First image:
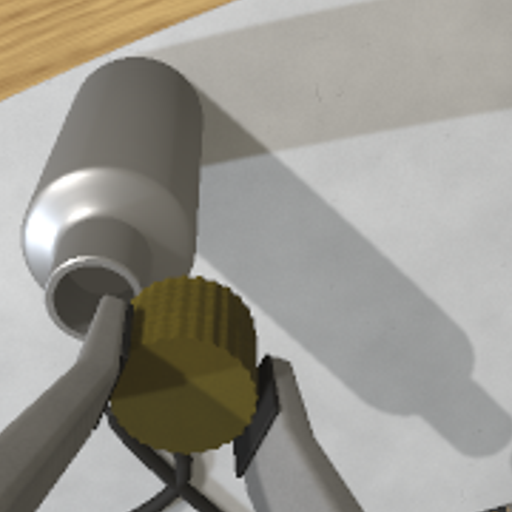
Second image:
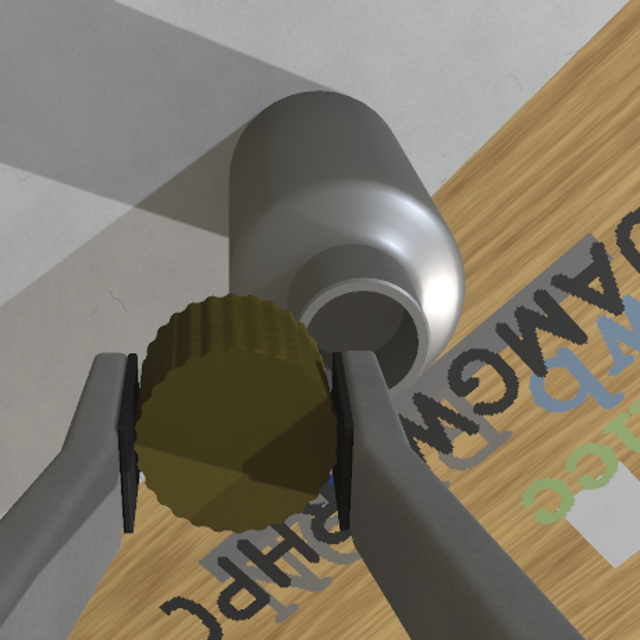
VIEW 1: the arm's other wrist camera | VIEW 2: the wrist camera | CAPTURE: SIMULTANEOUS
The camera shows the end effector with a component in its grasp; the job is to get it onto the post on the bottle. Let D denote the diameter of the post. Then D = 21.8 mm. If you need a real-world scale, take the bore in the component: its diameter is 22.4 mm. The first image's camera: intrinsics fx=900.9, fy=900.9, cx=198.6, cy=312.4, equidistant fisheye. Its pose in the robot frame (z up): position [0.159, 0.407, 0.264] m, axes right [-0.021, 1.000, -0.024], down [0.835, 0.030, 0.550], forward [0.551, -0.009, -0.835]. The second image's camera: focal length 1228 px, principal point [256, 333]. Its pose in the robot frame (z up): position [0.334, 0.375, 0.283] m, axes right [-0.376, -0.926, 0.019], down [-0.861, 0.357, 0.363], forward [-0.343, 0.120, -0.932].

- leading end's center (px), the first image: [188, 333]
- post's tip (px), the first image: [94, 302]
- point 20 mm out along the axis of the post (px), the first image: [82, 358]
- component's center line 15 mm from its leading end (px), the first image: [184, 377]
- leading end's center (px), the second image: [232, 380]
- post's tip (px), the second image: [361, 345]
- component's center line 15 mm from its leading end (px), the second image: [235, 422]
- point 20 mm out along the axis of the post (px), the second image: [375, 397]
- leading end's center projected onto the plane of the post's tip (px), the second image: [232, 368]
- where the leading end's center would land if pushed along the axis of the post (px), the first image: [189, 321]
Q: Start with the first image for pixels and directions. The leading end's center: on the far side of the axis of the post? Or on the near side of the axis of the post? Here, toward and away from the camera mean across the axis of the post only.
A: far side
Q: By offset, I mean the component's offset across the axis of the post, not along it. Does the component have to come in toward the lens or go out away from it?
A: in
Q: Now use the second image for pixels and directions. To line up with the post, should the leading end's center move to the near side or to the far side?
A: near side
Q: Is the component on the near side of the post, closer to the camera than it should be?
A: No
